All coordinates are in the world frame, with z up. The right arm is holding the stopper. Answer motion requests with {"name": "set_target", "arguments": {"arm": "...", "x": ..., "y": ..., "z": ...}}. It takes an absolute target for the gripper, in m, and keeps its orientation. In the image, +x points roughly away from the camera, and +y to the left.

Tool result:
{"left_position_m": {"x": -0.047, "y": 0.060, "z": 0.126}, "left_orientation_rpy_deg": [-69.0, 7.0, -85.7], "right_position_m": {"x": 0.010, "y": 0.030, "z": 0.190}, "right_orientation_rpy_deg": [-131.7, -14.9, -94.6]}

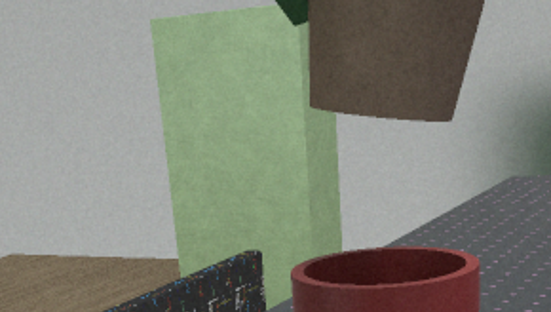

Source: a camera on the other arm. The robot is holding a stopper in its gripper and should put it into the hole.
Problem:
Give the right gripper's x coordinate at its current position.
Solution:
0.010 m

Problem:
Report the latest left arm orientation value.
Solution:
[-69.0, 7.0, -85.7]
